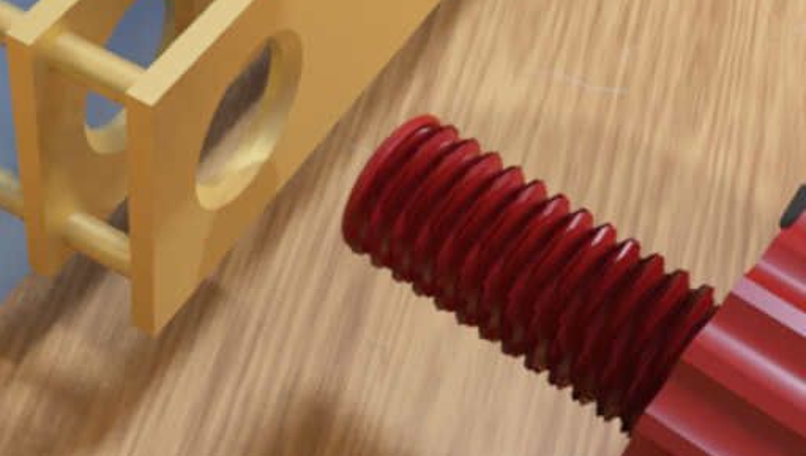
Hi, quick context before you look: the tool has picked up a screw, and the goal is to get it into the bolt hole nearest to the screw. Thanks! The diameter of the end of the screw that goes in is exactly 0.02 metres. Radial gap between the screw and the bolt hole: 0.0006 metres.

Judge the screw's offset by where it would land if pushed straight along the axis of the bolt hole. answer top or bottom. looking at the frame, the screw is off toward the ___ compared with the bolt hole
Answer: top
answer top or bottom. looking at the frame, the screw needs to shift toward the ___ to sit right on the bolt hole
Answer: bottom
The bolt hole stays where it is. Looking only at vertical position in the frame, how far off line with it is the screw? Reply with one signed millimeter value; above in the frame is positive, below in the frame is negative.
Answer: +1 mm
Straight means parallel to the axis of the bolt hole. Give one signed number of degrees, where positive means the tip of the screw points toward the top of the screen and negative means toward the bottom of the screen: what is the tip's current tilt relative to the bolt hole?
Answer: 7
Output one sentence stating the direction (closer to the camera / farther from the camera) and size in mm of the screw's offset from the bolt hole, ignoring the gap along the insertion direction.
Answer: The screw is 1 mm farther from the camera.
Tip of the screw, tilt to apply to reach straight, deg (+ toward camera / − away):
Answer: 5°
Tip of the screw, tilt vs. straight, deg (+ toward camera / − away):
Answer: -5°
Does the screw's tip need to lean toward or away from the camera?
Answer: It needs to lean toward the camera.
